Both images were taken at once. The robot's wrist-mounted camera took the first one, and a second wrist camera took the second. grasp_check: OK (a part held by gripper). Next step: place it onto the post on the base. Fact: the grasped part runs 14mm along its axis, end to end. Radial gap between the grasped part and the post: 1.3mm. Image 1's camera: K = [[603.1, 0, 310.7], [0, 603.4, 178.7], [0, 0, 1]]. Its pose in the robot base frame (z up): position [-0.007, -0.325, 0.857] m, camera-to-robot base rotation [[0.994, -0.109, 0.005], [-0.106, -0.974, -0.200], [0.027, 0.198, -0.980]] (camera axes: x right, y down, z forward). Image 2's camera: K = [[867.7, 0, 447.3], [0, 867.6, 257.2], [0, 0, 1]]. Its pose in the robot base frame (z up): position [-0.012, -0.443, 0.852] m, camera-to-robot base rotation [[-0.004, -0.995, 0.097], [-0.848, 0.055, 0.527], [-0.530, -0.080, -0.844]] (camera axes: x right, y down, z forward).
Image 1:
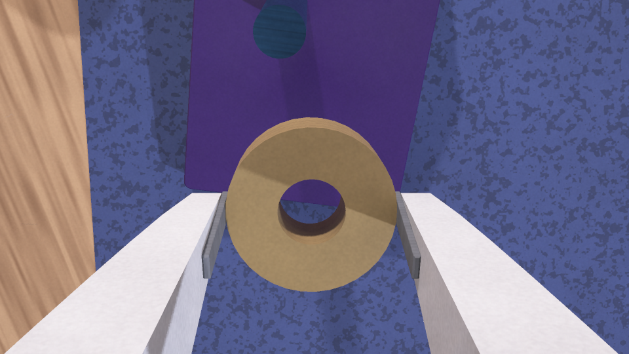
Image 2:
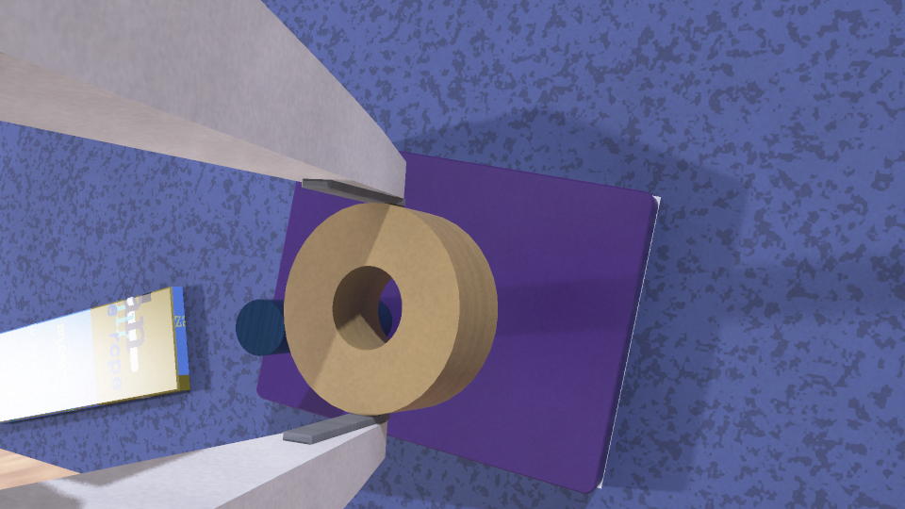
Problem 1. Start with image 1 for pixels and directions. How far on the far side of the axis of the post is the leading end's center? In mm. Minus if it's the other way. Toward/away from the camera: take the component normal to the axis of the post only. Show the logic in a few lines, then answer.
Image 1: leading end at (310, 194), post at (279, 32)
Image 2: leading end at (410, 309), post at (259, 327)
Let g be the gap along the axis, d the offset away from image 1's camera, and s the offset to the right in image 1
s ≈ 9.6 mm
In image 1 it looks 32.1 mm out along the axis: 0.17 g + 0.96 d - 0.21 s = 32.1
In image 2 it looks -26.5 mm out along the axis: 0.54 g - 0.82 d - 0.19 s = -26.5
Solving: g = 6.5 mm, d = 34.4 mm
So: 34.4
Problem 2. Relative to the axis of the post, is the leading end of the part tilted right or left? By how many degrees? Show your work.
Leading end at (310, 194)
10 mm back along its center line: (311, 207)
If it were straight, that would be at (310, 213)
The difference has a component of 0.5 px right
At about 4.74 px/mm, that's 0.5 / 4.74 = 0.1 mm
Its back end leans asin(0.1 / 10) = 1° that way, so its leading end points left
So: left, 1 degree
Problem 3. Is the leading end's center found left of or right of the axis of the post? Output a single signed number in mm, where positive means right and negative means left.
9.6
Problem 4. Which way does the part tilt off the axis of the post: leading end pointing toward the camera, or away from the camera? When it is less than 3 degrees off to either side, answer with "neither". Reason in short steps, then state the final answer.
If it were straight, the part would be seen about 24° from end-on
It's seen about 16° from end-on
Its back end leans 24 - 16 = 8° toward the camera, so its leading end points away from the camera
So: away
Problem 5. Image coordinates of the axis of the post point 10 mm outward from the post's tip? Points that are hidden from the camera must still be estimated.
(277, 40)
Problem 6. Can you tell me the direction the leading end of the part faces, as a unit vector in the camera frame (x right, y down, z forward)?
[-0.02, -0.24, 0.97]
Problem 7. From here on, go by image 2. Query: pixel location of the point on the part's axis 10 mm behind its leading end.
(379, 308)
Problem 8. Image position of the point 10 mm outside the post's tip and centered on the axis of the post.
(230, 329)
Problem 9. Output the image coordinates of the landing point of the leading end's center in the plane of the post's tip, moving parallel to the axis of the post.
(424, 309)
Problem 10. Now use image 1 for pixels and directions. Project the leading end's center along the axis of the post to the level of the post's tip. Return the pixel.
(310, 183)
